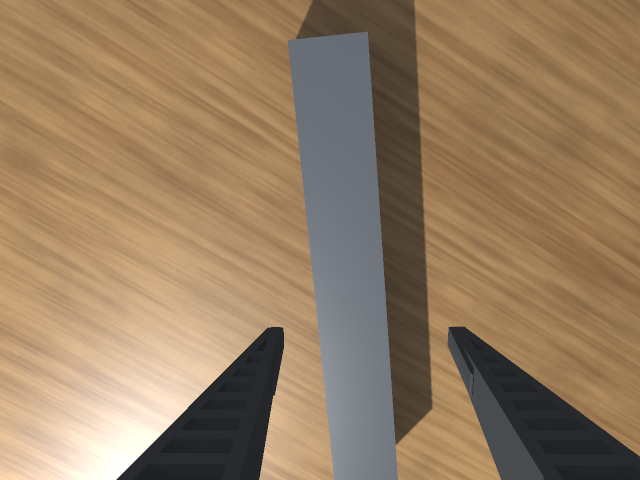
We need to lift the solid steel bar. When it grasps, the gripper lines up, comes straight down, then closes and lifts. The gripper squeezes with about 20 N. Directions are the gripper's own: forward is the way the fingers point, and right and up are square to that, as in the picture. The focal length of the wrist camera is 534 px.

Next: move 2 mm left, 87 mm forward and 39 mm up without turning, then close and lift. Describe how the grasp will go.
It swings in the fingers, since they grip too far from its center of mass.

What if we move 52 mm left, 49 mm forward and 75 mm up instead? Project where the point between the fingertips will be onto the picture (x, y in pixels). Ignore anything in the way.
[223, 100]

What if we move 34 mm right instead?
[468, 336]

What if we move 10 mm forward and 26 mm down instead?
[363, 389]

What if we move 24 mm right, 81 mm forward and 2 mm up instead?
[407, 256]

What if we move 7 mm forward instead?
[364, 327]
